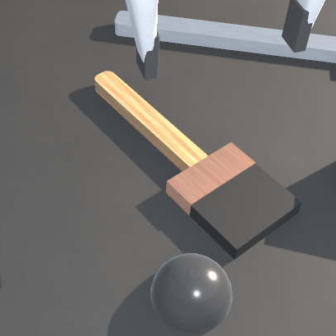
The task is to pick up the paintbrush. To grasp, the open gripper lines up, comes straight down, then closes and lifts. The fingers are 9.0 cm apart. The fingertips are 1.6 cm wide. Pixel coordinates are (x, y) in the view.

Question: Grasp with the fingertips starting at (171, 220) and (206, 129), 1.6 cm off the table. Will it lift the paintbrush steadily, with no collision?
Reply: No.
